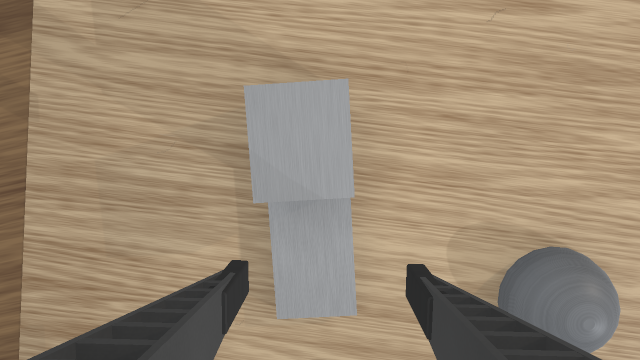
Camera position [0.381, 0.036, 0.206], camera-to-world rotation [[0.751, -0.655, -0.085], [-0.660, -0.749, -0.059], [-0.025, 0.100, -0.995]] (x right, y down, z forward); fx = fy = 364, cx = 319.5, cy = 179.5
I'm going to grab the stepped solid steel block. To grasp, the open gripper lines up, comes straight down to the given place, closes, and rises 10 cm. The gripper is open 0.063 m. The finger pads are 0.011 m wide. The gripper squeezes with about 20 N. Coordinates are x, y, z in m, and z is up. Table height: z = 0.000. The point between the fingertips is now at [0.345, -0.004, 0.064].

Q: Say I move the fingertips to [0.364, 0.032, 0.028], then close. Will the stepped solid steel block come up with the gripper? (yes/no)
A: yes
